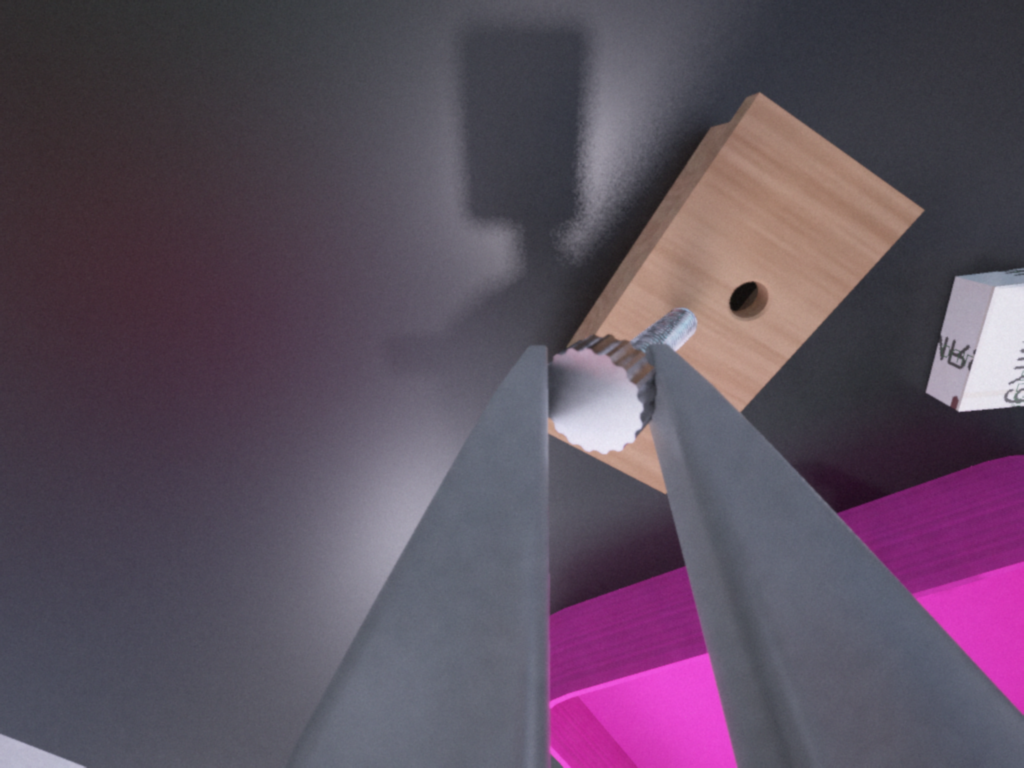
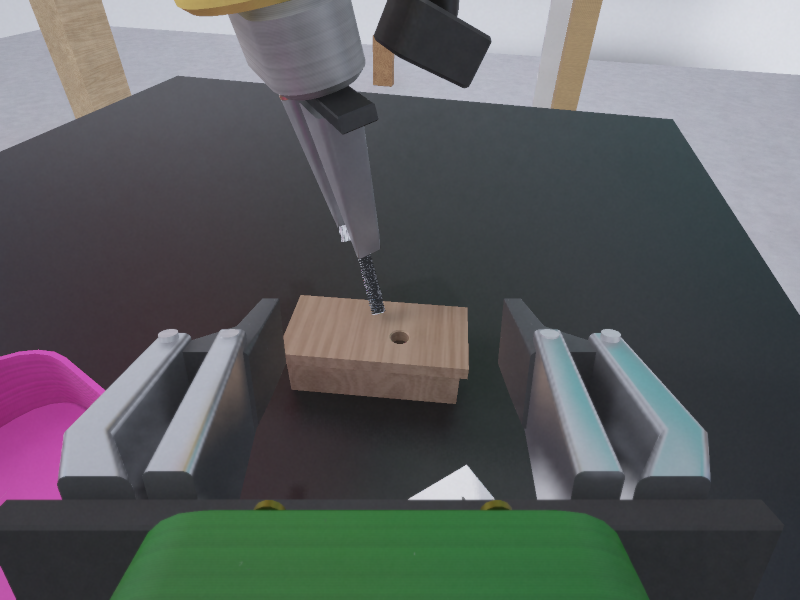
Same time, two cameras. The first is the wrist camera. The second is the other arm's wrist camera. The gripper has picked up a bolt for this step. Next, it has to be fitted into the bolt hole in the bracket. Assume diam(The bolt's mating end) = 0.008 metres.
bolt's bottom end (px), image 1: [681, 322]
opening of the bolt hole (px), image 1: [749, 300]
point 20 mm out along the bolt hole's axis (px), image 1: [790, 326]
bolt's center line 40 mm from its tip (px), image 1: [608, 384]
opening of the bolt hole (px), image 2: [399, 336]
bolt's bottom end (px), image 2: [378, 313]
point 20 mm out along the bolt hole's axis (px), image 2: [400, 306]
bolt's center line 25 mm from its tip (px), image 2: [367, 266]
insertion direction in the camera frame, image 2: [-0.02, 0.78, 0.62]
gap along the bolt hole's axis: 4 mm
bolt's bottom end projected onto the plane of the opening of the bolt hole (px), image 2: [378, 318]
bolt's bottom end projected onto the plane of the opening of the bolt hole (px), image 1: [676, 317]

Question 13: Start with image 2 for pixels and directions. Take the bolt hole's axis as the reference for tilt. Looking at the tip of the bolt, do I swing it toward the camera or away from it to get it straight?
Away

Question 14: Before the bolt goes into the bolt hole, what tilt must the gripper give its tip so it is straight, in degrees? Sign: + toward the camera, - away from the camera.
-30°

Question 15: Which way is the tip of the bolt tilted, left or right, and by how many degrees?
Right, 14 degrees

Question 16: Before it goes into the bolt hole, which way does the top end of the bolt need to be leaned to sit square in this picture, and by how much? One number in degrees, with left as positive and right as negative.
-14°

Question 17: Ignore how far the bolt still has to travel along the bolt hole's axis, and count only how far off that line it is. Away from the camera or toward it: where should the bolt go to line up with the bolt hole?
Toward it

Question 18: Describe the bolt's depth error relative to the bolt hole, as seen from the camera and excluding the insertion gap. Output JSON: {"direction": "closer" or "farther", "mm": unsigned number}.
{"direction": "farther", "mm": 14}

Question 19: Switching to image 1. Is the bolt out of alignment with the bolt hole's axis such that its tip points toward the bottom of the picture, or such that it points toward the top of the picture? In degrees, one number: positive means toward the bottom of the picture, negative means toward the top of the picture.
-2

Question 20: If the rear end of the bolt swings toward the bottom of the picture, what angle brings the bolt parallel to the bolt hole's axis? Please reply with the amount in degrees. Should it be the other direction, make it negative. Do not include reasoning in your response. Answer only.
-2
